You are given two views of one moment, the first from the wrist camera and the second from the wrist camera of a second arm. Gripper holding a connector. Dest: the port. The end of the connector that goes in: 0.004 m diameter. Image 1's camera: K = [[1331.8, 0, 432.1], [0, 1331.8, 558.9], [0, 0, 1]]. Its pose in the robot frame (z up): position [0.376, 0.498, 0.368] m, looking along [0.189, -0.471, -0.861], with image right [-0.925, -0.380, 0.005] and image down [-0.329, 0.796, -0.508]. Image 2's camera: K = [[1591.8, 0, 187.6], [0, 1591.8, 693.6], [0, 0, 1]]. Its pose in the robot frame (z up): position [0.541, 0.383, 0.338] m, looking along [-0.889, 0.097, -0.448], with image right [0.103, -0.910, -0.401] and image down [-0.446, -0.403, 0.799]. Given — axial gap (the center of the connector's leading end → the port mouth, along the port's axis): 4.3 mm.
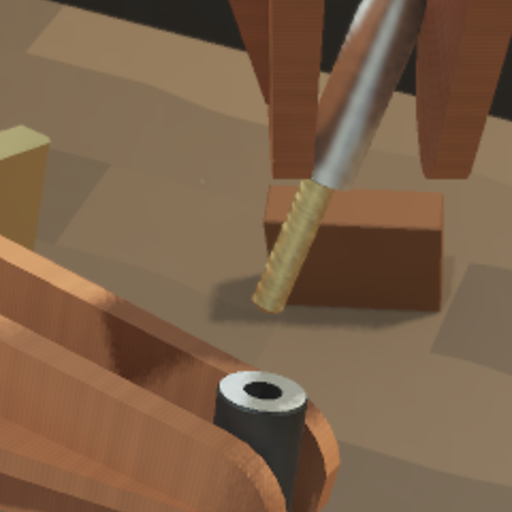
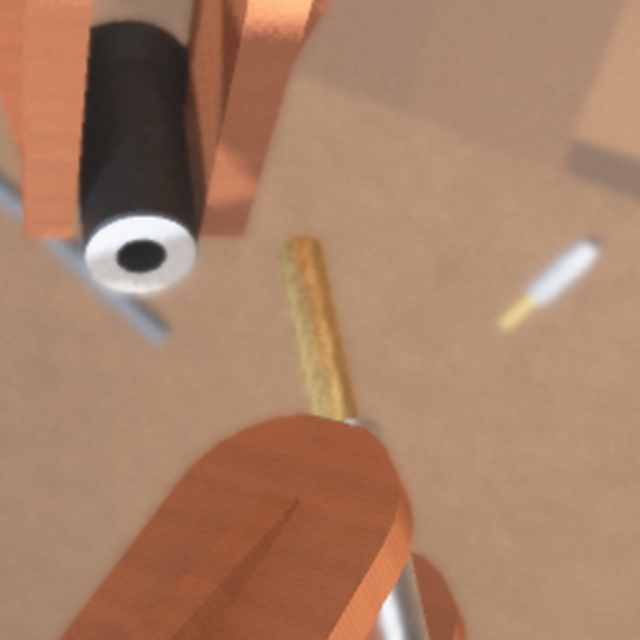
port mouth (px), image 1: (263, 391)
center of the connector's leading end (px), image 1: (265, 308)
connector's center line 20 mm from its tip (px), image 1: (329, 160)
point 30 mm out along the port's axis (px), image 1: (297, 134)
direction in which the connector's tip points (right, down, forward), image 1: [-0.43, 0.78, 0.45]
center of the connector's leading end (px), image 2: (298, 243)
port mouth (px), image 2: (141, 256)
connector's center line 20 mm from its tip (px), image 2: (344, 458)
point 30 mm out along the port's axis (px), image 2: (168, 539)
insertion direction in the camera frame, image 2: [-0.09, -0.89, 0.44]
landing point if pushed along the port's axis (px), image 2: (292, 205)
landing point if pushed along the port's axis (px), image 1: (261, 339)
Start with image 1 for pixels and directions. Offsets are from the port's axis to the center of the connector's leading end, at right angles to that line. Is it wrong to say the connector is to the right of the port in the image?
Yes
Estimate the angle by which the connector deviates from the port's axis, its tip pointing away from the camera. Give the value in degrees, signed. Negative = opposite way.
-1.3
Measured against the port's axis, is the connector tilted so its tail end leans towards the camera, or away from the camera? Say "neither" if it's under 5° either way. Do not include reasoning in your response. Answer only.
neither
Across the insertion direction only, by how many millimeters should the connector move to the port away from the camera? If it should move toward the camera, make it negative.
-14 mm
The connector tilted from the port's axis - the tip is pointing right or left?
left
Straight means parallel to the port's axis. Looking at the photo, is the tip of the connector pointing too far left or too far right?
It's pointing too far left.
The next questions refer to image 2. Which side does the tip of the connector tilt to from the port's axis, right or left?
left
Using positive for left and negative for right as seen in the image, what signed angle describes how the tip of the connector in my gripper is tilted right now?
4.0°
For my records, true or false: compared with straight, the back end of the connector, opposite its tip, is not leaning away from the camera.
False
